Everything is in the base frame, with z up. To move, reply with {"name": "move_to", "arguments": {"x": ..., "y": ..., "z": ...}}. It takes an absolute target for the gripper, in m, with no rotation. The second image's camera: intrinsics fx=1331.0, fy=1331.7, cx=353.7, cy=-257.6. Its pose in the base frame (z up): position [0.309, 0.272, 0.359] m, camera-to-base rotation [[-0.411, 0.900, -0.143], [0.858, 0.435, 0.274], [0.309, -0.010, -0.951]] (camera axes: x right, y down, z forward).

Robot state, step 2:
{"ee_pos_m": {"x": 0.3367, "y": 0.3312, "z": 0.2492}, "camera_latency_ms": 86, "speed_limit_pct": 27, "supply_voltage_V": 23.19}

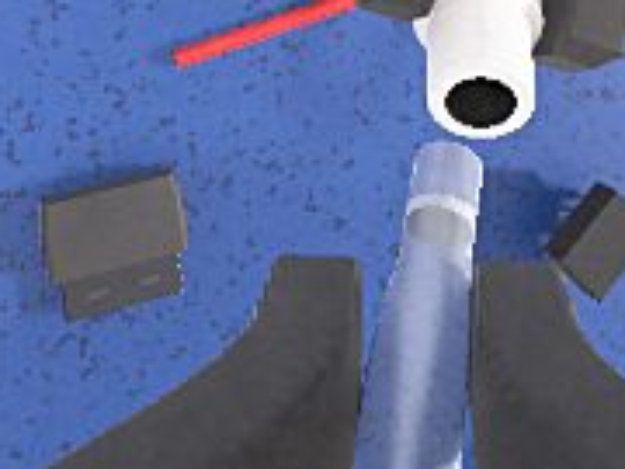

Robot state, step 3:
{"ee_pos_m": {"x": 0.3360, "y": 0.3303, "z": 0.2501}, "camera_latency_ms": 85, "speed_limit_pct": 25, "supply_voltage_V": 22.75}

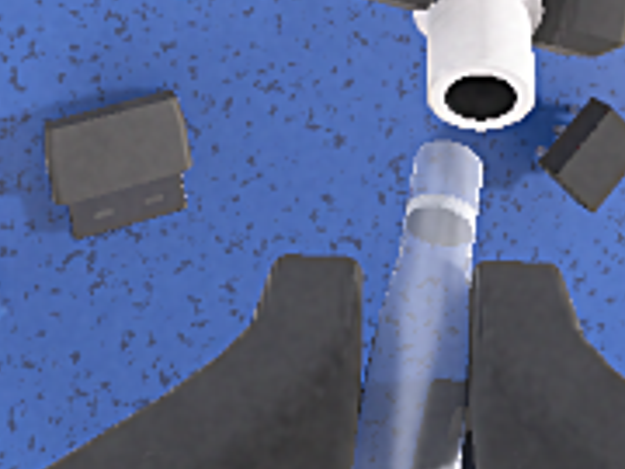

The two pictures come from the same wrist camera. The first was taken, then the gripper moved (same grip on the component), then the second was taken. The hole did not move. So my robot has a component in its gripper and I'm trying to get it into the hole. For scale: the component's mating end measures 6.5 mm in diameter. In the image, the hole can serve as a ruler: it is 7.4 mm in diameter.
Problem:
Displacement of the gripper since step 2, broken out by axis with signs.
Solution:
{"x": -0.0007, "y": -0.0009, "z": 0.0009}
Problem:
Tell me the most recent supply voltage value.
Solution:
22.75 V
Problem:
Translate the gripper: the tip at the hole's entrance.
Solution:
{"name": "move_to", "arguments": {"x": 0.3298, "y": 0.3334, "z": 0.2450}}
